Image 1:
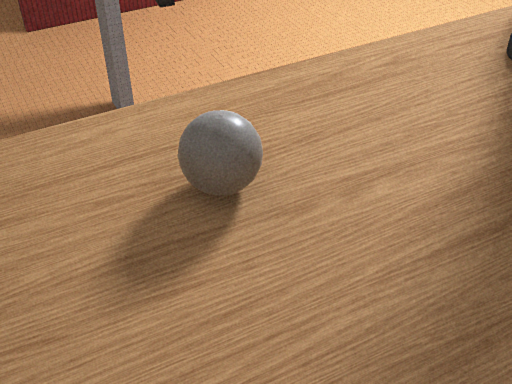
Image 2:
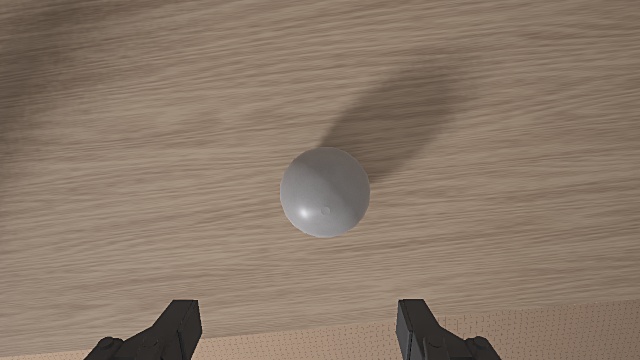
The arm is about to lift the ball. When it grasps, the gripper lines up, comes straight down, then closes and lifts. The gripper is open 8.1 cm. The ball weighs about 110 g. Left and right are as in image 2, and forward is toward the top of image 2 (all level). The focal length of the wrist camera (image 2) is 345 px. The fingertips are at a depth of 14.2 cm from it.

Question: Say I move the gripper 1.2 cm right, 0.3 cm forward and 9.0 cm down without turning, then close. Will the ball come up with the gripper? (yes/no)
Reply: no

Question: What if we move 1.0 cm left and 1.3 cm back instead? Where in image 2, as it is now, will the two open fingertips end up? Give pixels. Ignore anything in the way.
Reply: [181, 340] and [372, 340]

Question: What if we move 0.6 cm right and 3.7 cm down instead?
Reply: [236, 264] and [394, 264]
